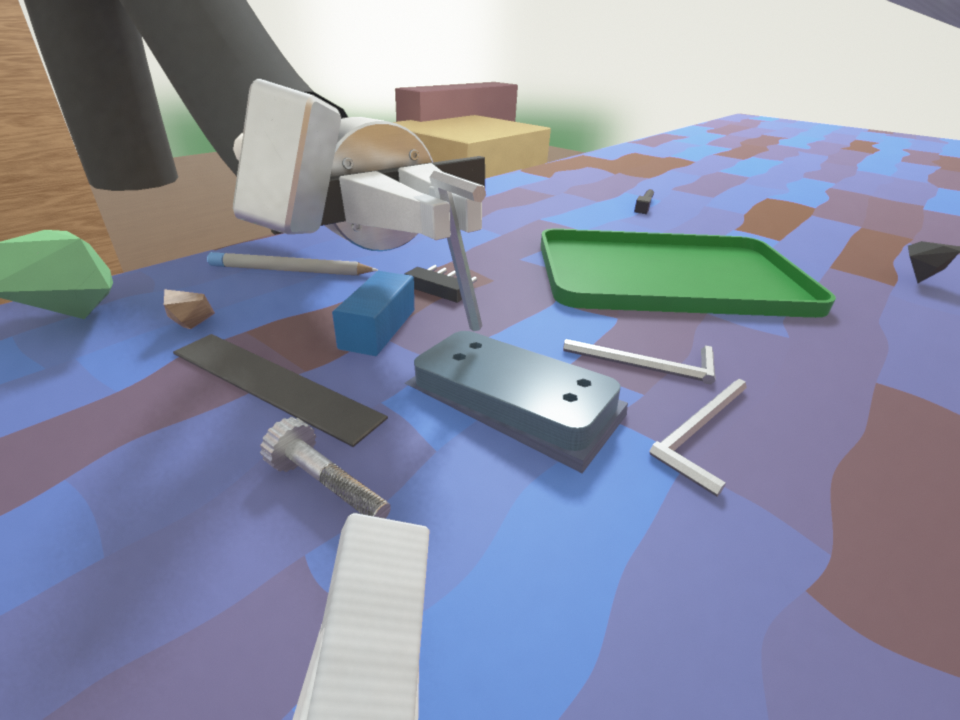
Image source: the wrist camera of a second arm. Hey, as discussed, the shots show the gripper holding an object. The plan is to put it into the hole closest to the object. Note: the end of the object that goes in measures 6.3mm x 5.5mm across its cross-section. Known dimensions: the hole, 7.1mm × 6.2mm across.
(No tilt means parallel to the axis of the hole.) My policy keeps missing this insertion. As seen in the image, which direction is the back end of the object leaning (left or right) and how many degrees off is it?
Left, 10 degrees

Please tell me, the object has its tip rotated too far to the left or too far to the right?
Too far to the right.

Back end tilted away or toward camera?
toward

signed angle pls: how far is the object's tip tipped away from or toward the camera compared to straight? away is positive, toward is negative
+10°
